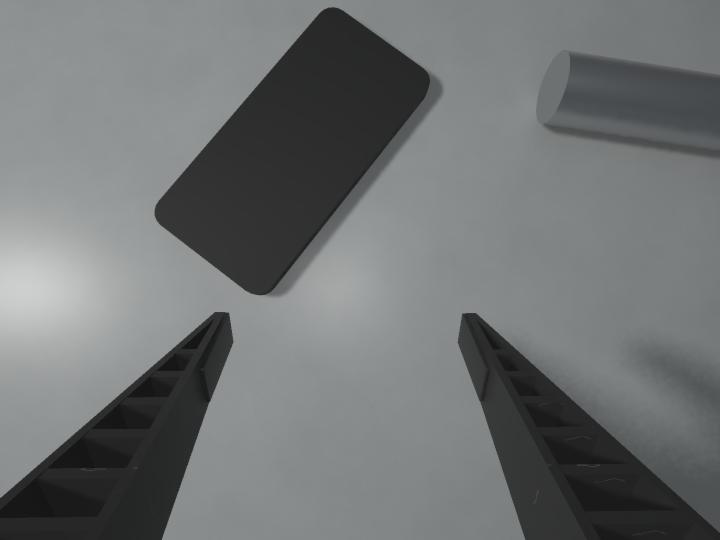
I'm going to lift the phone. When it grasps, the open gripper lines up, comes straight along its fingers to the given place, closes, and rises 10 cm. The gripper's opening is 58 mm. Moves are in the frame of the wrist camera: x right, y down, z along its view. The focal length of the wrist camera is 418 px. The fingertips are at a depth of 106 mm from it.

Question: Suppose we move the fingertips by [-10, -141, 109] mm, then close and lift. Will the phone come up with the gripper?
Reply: No.
